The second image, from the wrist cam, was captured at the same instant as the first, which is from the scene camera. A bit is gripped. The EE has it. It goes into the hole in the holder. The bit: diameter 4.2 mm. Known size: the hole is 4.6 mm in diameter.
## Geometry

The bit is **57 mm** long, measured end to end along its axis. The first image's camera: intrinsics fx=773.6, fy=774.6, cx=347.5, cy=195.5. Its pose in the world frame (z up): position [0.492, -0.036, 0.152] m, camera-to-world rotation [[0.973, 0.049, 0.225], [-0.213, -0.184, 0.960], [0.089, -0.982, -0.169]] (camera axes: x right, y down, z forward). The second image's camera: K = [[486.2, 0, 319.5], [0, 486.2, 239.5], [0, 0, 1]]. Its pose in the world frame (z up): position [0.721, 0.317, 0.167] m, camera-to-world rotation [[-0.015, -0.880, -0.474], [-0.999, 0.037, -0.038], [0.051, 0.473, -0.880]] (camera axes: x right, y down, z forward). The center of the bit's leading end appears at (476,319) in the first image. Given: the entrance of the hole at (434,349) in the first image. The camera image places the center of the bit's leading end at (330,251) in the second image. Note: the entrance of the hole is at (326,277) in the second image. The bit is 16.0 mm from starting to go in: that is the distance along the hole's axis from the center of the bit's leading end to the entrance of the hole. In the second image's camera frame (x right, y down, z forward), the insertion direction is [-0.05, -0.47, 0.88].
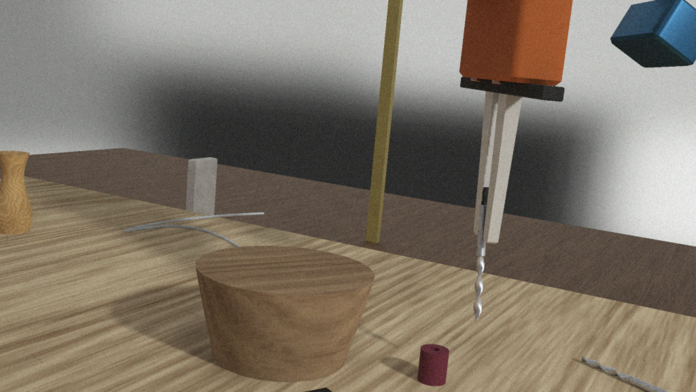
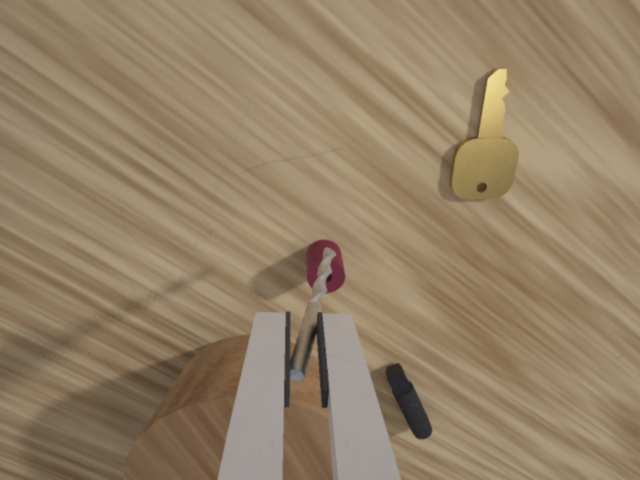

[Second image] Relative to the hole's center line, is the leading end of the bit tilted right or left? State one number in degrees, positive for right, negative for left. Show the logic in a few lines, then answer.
Leading end at (330,251)
50 mm back along its center line: (301,354)
If it were straight, that would be at (345,359)
The difference has a component of 42.9 px left
At about 4.36 px/mm, that's 42.9 / 4.36 = 9.8 mm
Its tail end leans asin(9.8 / 50) = 11° that way, so its leading end points right
Answer: 11

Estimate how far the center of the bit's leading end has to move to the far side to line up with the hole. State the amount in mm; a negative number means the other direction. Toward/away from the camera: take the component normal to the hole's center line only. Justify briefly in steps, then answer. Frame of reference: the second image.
The second image: leading end at (330,251), hole at (326,277)
The first image: leading end at (476,319), hole at (434,349)
Let g be the gap along the axis, d the offset away from the second image's camera, and s the offset to the right in the second image
s ≈ 2.5 mm
In the second image it looks -8.0 mm out along the axis: 0.54 g + 0.84 d - 0.01 s = -8.0
In the first image it looks 17.3 mm out along the axis: 0.94 g - 0.15 d - 0.31 s = 17.3
Solving: g = 16.1 mm, d = -19.8 mm
Answer: 19.8

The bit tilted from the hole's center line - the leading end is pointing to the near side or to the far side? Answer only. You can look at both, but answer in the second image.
Far side

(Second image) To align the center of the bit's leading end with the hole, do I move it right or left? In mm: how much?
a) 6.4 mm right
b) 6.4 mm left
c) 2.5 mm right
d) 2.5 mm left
d
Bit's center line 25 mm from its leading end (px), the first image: (479,268)
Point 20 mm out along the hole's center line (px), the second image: (329,309)
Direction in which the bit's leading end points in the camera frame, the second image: [0.15, -0.45, 0.88]
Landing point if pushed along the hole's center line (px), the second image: (327,228)
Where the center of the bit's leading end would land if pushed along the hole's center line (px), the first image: (473,349)
